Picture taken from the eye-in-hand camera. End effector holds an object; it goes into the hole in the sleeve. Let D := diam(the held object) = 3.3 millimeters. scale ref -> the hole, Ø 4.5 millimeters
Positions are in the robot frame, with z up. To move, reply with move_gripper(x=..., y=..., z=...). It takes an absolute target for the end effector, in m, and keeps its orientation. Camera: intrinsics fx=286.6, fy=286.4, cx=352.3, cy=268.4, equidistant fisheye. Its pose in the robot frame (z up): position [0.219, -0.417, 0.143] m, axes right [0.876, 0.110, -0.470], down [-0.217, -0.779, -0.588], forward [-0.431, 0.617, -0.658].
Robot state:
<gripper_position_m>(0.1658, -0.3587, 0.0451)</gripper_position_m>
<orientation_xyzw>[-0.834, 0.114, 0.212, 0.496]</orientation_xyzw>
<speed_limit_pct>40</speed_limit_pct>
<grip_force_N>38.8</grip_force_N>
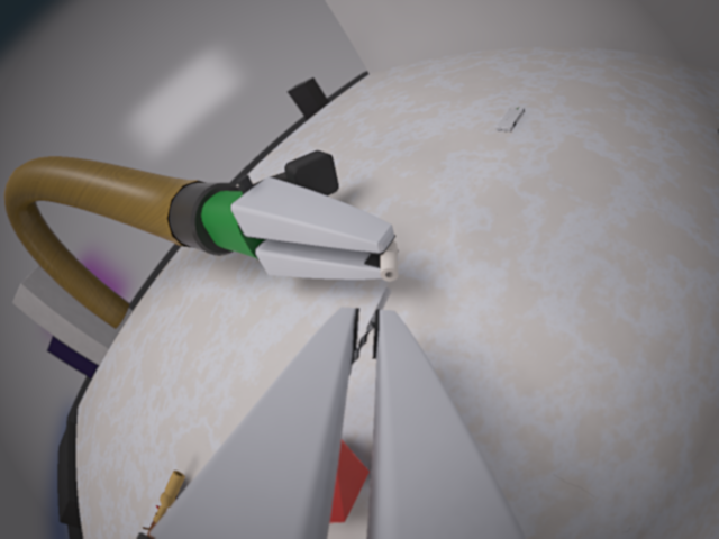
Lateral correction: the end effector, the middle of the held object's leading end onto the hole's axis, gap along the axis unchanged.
move_gripper(x=0.1668, y=-0.3584, z=0.0469)
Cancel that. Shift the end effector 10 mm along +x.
move_gripper(x=0.1758, y=-0.3587, z=0.0451)
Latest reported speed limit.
40%
